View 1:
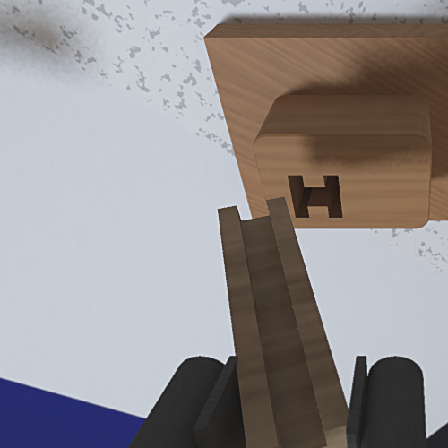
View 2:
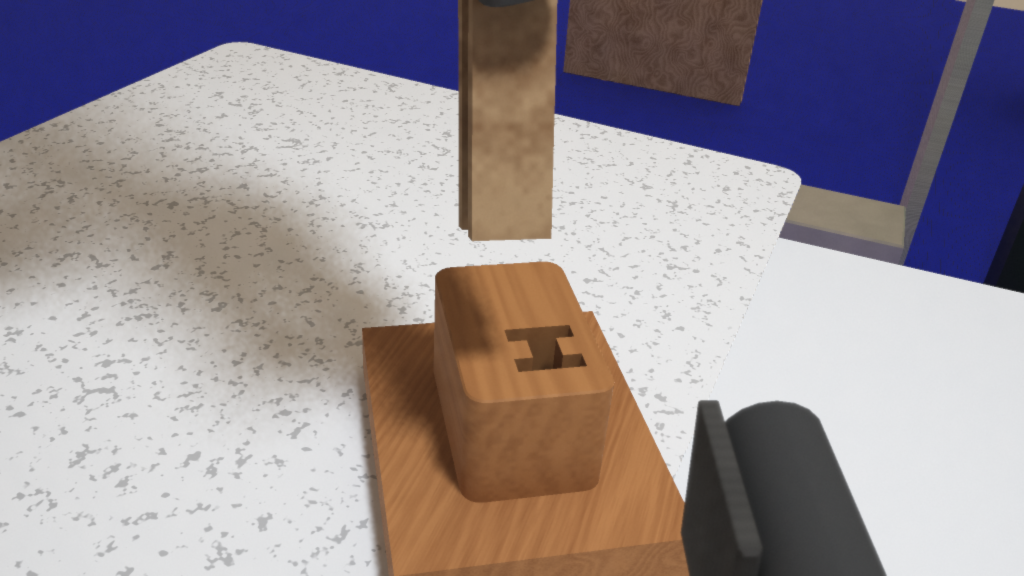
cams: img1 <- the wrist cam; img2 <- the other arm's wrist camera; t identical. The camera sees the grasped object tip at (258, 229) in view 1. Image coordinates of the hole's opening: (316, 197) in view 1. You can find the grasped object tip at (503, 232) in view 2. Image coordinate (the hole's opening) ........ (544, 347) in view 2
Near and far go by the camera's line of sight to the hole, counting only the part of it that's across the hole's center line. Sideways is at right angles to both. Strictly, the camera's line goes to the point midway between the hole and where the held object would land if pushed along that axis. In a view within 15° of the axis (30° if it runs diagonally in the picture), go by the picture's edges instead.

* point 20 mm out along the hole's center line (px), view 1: (308, 229)
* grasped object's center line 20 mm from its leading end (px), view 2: (504, 143)
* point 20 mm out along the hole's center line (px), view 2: (551, 284)
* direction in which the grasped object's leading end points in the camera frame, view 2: [-0.01, 0.97, 0.25]
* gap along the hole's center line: 41.1 mm
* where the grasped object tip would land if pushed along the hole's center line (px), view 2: (494, 373)
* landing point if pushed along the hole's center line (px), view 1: (285, 159)

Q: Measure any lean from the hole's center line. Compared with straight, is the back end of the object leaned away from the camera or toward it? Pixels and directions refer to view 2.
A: Away from the camera

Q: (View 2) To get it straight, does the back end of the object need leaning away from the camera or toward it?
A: Toward the camera

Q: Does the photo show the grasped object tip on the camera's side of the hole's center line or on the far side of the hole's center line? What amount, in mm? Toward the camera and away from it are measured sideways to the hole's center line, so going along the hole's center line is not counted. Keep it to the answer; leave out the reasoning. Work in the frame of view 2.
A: 12.4 mm to the camera's side

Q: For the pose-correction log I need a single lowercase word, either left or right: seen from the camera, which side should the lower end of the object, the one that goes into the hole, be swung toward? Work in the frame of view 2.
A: left

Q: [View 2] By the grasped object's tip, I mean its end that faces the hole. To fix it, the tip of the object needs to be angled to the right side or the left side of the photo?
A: It needs to be angled to the left side.

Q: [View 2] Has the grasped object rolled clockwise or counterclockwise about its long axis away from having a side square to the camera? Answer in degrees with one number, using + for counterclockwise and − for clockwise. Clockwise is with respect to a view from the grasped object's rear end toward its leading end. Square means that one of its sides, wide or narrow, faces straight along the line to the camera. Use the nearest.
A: 12.2

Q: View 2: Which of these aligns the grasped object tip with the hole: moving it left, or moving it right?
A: right

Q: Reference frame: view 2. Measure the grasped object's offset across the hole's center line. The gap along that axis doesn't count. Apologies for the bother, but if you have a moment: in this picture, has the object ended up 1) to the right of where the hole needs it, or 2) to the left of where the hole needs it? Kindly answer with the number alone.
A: 2
